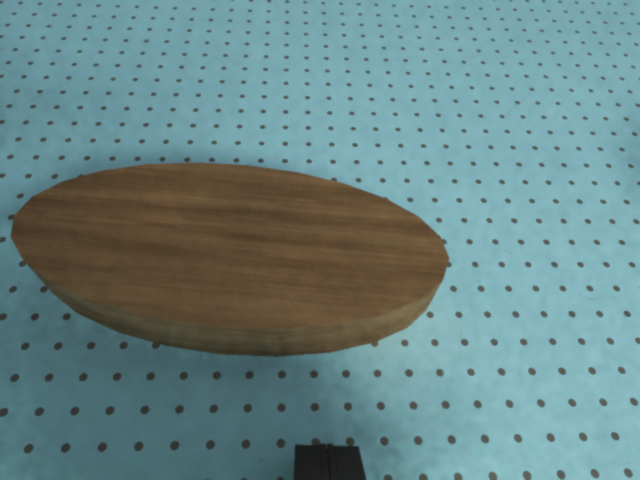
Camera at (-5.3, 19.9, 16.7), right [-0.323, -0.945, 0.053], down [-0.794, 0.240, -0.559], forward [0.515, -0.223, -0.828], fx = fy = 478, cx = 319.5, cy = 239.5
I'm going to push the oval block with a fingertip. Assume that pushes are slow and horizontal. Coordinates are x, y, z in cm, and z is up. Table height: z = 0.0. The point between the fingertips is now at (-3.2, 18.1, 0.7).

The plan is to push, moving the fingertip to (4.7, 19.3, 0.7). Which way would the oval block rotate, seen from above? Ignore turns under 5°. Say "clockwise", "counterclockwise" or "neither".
neither

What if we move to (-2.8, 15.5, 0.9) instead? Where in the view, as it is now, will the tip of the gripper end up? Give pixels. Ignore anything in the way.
(397, 420)

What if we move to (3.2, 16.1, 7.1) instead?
(331, 158)

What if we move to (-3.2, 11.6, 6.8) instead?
(604, 322)

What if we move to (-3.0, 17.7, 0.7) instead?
(334, 452)

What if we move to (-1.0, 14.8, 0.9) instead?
(396, 363)
